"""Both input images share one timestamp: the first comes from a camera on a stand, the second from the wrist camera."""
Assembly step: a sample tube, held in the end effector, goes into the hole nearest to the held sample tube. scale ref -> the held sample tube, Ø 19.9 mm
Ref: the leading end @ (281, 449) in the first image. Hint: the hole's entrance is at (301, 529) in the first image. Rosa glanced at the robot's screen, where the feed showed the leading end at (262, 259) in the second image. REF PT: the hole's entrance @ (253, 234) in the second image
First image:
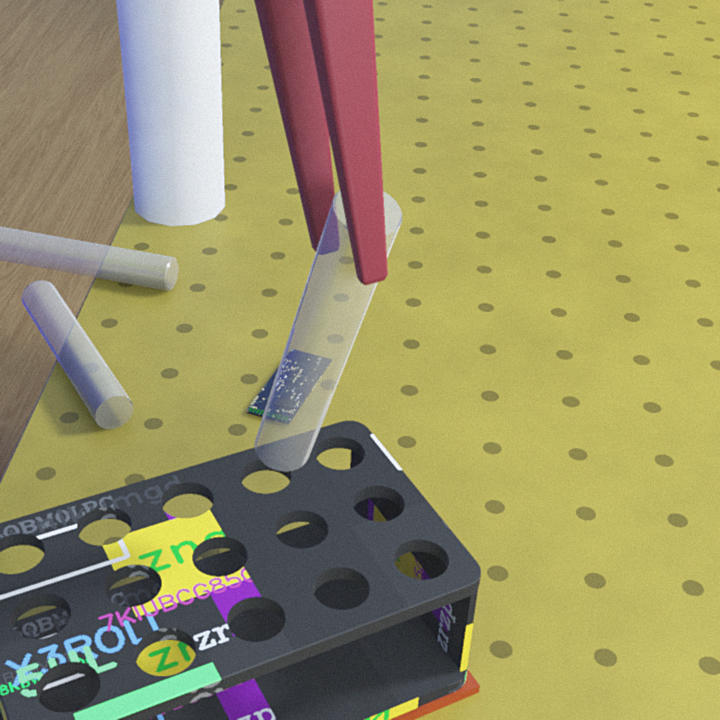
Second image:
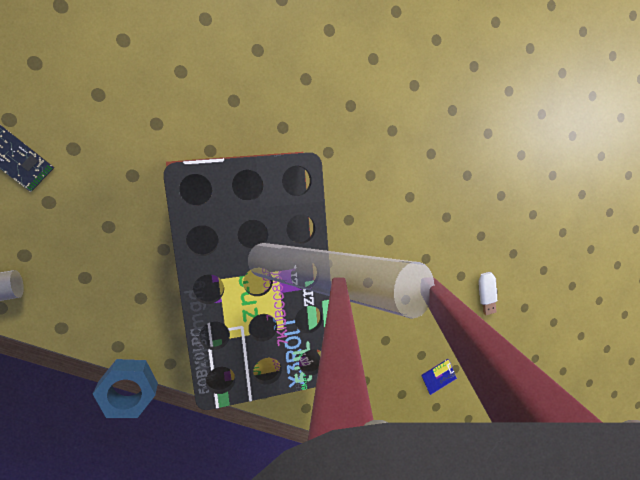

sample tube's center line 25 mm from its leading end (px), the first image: (296, 408)
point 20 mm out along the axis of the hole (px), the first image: (302, 489)
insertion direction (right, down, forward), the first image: [-0.04, 0.81, 0.59]
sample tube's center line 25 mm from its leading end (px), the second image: (283, 264)
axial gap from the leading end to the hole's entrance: 43 mm
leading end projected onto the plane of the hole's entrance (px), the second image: (254, 246)
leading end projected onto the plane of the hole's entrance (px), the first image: (281, 535)
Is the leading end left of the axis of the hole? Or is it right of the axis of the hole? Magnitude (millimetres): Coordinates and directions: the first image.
left, 8 mm
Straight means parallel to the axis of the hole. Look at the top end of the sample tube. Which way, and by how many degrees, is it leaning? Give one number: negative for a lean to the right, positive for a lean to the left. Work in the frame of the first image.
-11°
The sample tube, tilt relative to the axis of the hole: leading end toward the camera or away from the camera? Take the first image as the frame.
away
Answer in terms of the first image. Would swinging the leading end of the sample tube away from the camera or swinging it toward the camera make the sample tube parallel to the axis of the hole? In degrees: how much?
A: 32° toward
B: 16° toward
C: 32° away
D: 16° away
B
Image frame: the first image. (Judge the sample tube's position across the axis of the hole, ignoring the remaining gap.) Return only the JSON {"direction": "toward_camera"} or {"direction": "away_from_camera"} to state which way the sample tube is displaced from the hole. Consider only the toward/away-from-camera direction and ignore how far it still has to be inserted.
{"direction": "toward_camera"}
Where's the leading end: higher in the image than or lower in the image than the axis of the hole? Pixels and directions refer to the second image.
lower
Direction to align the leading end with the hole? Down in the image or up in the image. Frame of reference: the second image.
up
